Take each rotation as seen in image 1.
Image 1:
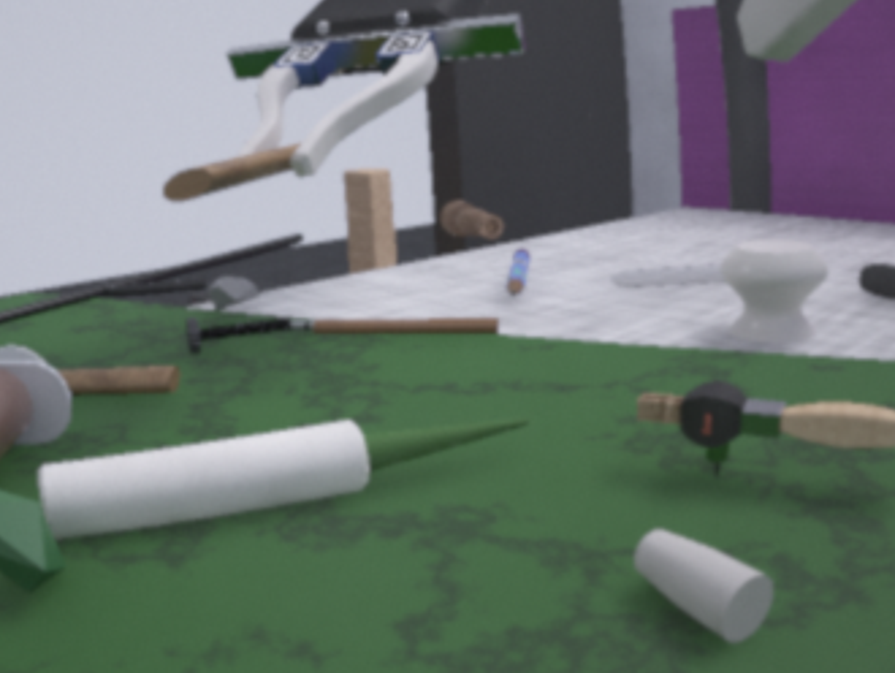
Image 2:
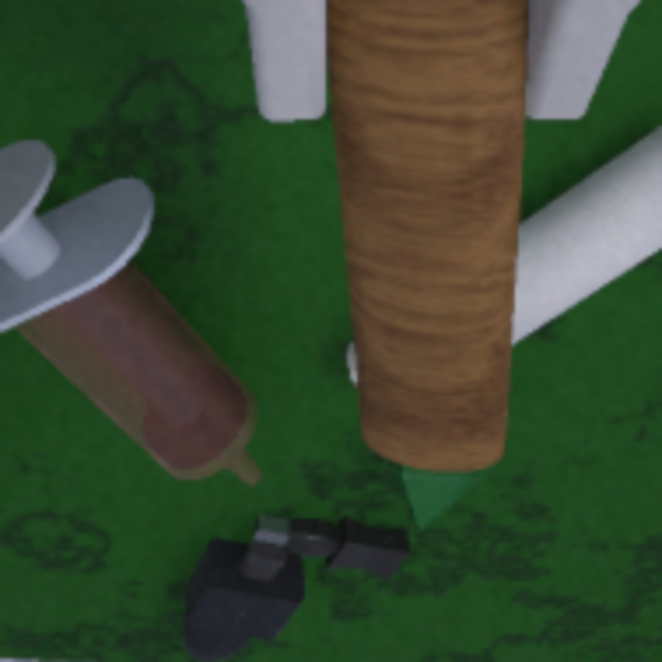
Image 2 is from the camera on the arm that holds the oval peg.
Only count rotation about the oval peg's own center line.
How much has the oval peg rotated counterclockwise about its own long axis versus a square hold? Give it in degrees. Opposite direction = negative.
15
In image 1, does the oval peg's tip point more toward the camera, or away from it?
Toward
